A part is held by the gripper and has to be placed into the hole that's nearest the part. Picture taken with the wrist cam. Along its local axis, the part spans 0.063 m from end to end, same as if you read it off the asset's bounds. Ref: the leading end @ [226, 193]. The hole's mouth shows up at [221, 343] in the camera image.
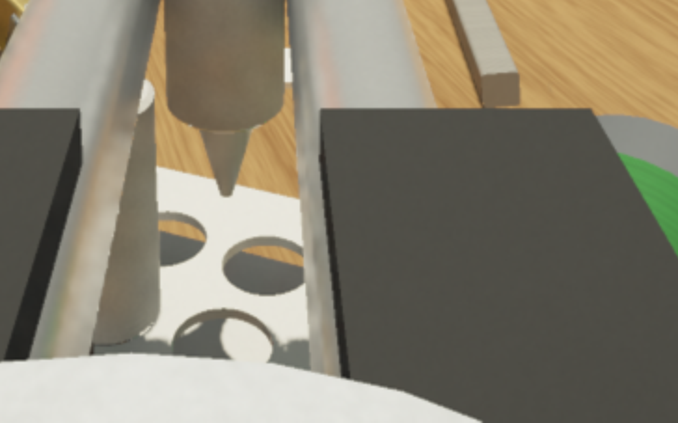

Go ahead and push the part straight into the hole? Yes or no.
Yes. It's lined up and straight, so slide it straight in.
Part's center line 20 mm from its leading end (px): [225, 87]
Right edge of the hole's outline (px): [272, 342]
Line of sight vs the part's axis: 55°
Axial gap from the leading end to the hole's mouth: 32 mm
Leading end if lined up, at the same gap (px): [220, 189]
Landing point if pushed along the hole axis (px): [227, 349]
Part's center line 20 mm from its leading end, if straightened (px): [225, 87]
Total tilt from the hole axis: 0°
